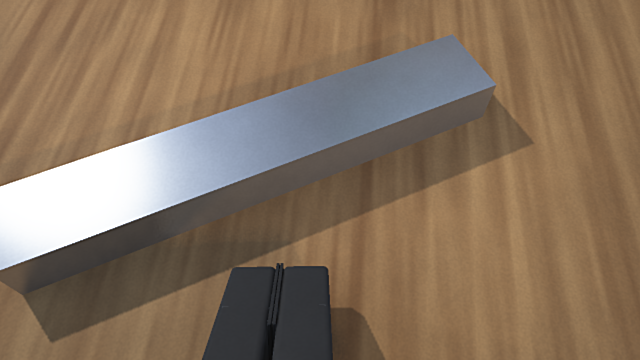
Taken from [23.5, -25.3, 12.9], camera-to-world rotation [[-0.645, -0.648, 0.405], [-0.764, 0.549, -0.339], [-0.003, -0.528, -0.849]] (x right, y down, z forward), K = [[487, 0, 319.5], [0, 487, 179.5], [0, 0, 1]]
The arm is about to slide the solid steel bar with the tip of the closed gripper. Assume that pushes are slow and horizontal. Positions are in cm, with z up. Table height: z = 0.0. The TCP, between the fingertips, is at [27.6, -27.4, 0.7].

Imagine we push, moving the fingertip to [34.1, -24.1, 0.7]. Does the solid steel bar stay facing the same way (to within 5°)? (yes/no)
no
